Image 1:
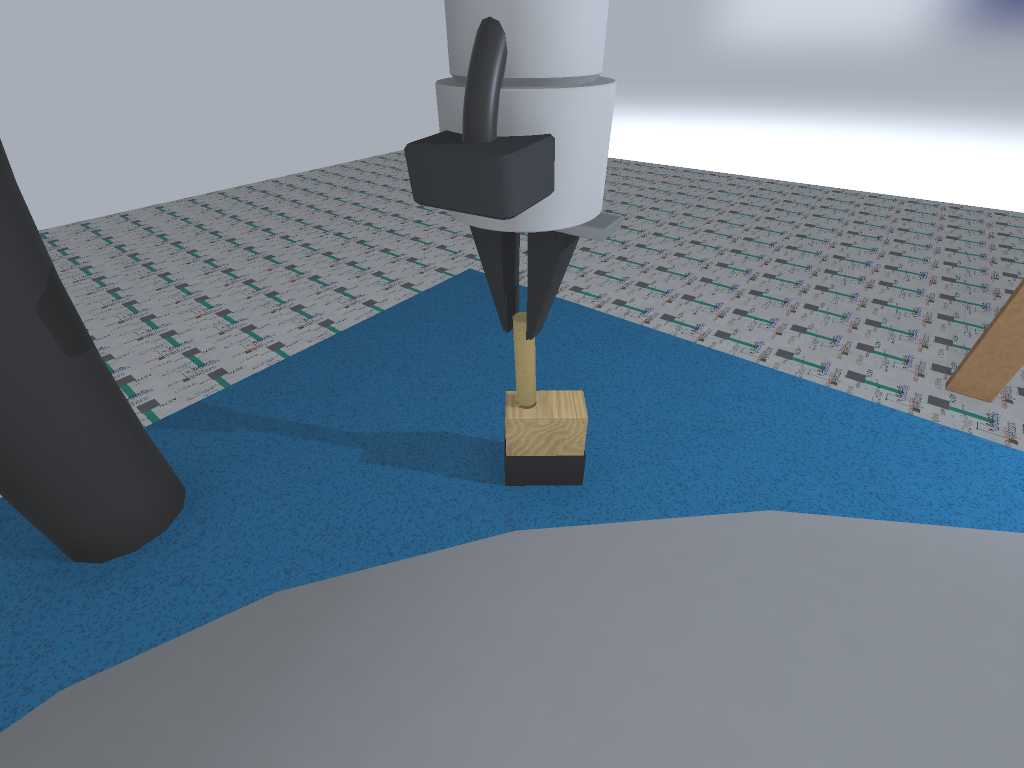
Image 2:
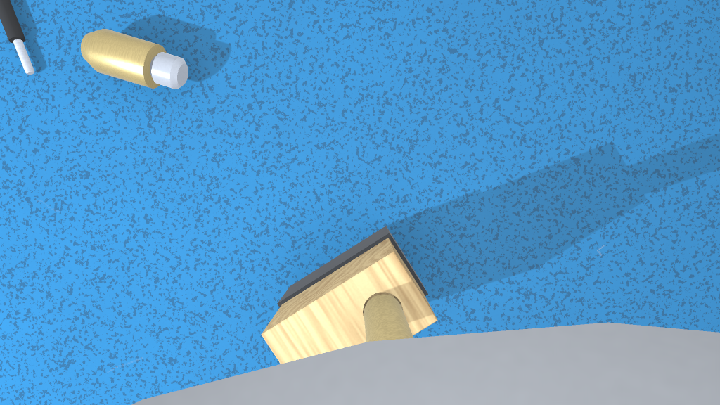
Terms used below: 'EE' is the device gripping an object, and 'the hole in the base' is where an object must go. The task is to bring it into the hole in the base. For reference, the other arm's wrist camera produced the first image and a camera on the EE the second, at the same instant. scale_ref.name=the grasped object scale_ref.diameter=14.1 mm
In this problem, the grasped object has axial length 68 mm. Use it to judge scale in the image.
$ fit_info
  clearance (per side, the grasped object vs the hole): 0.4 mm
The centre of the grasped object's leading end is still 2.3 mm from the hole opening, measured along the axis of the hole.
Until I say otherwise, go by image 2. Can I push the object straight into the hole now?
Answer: Yes. It's lined up and straight, so push it straight in.
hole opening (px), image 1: x=526, y=402
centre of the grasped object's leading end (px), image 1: x=526, y=400
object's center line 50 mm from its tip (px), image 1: x=524, y=341
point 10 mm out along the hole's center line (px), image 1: x=526, y=391
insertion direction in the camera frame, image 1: [0.02, 0.78, 0.62]
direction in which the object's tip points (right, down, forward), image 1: [0.05, 0.79, 0.61]
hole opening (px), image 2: x=382, y=311
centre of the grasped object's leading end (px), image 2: x=383, y=313
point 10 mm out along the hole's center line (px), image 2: x=384, y=320
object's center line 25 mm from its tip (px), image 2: x=389, y=338
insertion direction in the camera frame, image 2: [0.01, -0.05, 1.00]
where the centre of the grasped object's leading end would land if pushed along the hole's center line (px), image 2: x=382, y=311
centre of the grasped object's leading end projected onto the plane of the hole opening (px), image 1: x=526, y=402

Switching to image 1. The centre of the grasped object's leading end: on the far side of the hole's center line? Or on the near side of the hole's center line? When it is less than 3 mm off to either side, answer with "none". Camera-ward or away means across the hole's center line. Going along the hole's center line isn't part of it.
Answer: none

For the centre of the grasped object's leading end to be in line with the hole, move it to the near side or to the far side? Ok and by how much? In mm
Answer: far side, 0.1 mm
